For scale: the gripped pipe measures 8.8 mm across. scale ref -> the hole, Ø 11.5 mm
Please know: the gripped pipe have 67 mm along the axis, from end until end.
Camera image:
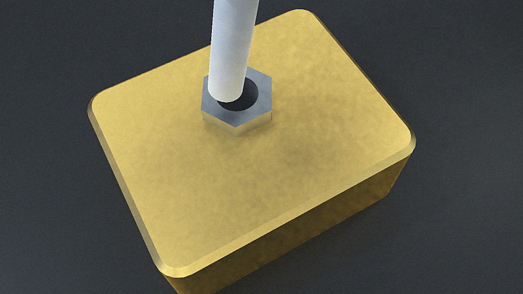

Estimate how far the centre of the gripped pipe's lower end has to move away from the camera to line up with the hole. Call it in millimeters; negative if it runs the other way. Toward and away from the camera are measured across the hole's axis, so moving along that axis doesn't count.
2.5
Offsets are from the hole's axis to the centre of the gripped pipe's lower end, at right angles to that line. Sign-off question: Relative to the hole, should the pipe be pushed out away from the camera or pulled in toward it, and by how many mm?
Out away from the camera, 2.5 mm
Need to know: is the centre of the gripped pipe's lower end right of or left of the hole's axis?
left
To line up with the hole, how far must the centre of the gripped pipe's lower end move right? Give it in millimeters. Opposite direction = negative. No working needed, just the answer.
2.8
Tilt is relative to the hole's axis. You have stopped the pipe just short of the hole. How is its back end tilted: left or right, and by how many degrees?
Right, 9°
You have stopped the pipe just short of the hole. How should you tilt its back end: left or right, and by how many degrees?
Left, 9°
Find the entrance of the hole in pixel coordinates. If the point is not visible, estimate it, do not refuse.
x=236, y=93
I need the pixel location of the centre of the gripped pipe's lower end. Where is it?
x=225, y=87
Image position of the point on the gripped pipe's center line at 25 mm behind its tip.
x=234, y=15
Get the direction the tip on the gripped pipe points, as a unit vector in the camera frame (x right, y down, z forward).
[-0.15, 0.49, 0.86]
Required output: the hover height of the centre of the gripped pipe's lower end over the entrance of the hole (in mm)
6.3 mm
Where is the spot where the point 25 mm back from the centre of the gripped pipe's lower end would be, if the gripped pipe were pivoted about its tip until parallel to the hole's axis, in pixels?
x=215, y=15
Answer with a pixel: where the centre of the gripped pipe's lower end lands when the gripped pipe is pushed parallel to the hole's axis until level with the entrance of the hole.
x=227, y=102
